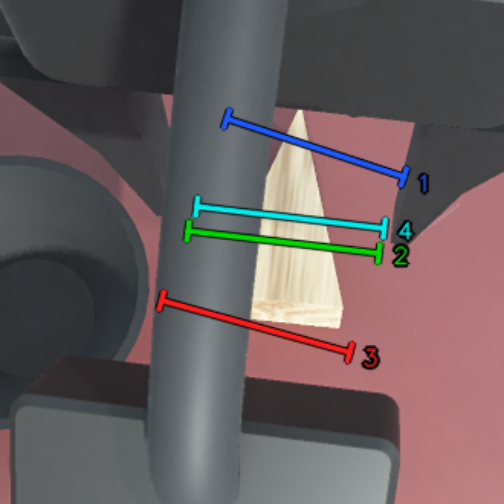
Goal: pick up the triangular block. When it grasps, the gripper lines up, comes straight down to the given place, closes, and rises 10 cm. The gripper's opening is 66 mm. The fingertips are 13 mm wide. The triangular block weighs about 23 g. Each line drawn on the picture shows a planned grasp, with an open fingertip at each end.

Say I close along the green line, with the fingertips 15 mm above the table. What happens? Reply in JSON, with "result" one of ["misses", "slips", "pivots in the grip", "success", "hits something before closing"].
{"result": "success"}
